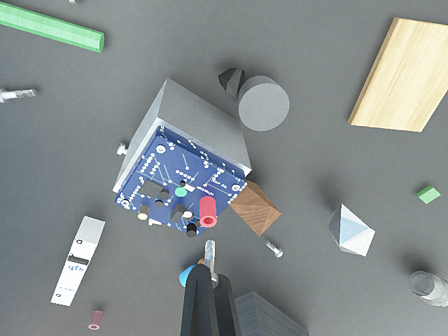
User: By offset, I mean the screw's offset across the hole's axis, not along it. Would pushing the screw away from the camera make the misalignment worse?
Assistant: Yes

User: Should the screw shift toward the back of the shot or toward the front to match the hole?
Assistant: Toward the front

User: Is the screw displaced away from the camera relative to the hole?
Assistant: Yes

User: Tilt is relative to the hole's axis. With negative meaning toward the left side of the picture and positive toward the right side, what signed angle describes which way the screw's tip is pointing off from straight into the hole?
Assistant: +5°
